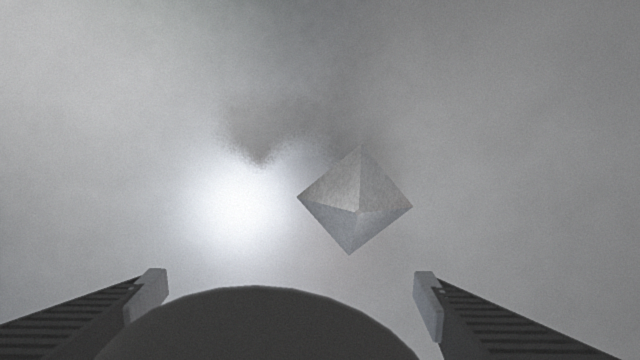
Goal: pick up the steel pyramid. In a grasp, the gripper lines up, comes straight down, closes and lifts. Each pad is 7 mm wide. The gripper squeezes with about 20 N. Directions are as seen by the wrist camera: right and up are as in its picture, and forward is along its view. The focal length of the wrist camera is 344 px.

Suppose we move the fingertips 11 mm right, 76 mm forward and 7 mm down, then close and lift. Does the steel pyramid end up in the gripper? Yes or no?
No
